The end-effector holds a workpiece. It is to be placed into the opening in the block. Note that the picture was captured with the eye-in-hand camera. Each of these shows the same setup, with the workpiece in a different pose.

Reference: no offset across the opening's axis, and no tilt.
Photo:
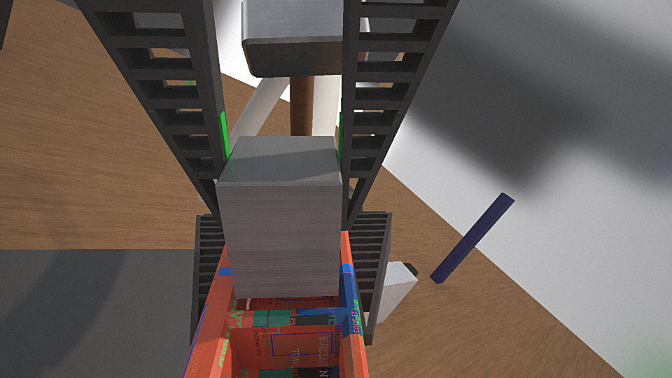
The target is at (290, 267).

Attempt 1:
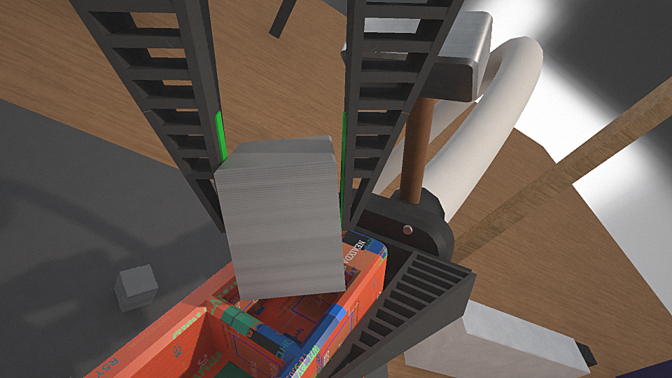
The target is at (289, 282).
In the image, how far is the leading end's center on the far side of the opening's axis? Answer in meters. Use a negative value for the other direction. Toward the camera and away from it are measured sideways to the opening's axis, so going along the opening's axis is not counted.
+0.001
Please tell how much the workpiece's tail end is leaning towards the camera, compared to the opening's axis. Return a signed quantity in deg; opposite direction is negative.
-10.4
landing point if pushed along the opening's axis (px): (297, 278)
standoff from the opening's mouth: 0.005 m

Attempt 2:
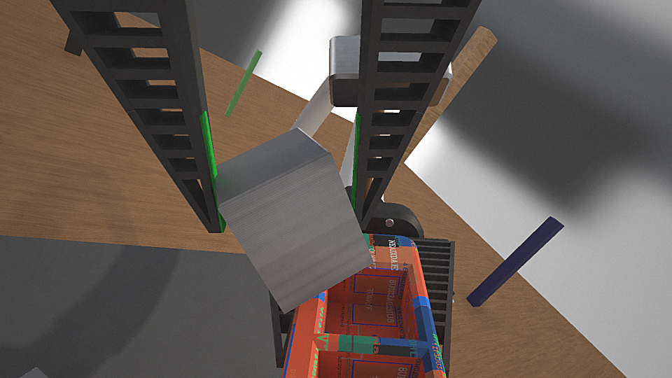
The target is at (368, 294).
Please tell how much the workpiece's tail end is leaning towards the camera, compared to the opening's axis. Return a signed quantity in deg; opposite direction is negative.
+2.2
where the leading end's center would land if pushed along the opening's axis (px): (315, 292)
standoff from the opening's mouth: 0.014 m

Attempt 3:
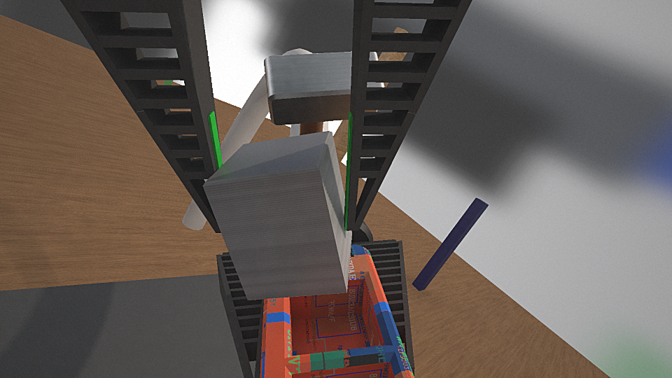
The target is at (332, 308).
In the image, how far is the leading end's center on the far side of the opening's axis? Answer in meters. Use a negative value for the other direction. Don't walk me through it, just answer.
-0.001
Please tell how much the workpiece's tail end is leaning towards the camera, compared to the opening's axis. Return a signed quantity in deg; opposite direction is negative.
-3.9
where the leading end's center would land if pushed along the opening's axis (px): (307, 310)
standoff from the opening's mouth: 0.022 m

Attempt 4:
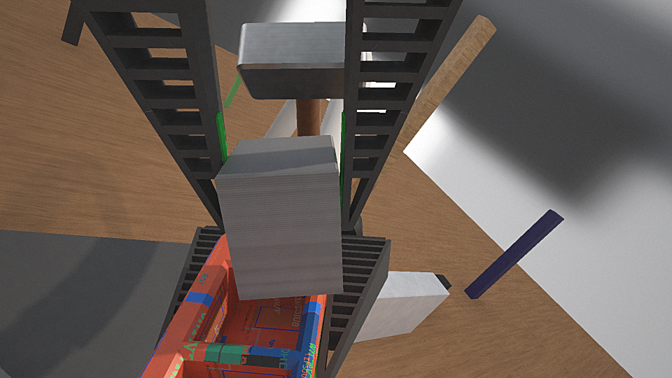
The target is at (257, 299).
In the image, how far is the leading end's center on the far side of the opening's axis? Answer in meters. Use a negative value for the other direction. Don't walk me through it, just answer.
+0.002
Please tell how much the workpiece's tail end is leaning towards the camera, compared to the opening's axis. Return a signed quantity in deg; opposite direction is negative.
-6.2
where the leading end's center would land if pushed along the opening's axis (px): (295, 288)
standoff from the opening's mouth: 0.011 m

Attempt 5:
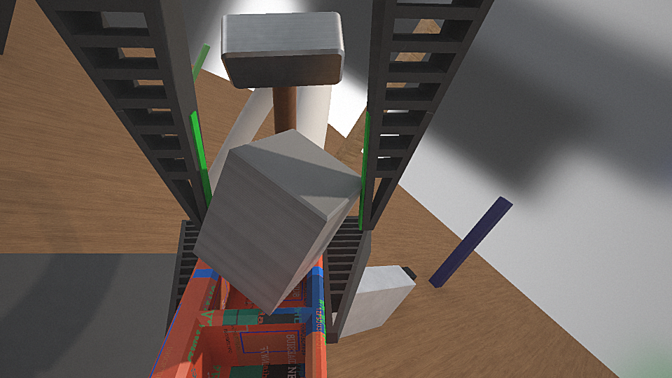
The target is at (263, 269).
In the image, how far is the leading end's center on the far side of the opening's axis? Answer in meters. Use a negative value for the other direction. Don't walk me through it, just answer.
-0.004
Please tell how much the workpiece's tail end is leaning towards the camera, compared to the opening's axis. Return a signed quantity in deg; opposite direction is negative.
+9.2
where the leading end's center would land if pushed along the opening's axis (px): (261, 278)
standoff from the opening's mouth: 0.009 m

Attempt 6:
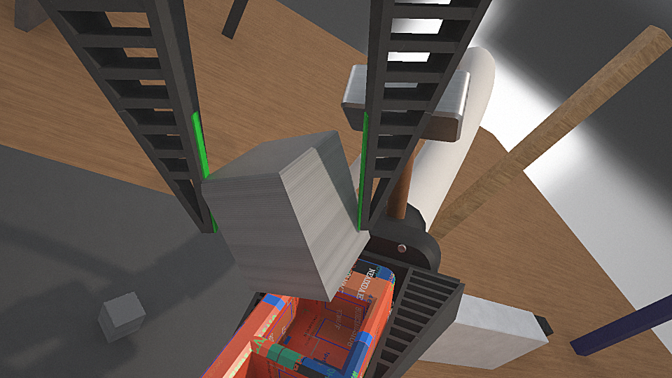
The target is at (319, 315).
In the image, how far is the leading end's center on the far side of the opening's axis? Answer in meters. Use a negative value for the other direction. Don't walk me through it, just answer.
-0.003
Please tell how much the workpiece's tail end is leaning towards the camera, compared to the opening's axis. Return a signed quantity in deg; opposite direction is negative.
-9.4
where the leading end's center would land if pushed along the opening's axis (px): (314, 321)
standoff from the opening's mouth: 0.029 m

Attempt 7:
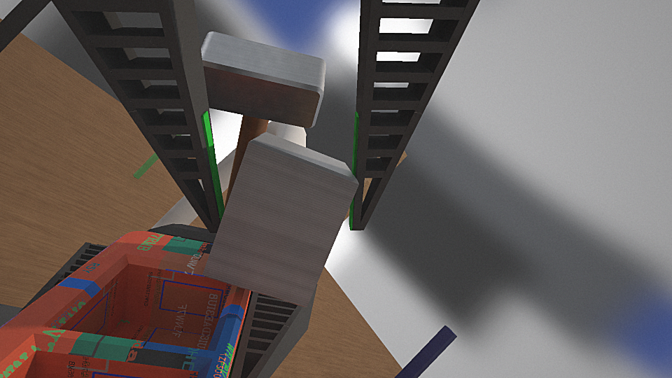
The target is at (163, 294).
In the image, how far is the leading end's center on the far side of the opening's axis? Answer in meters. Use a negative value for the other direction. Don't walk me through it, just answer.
+0.014
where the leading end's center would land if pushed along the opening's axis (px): (259, 278)
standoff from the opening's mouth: 0.004 m
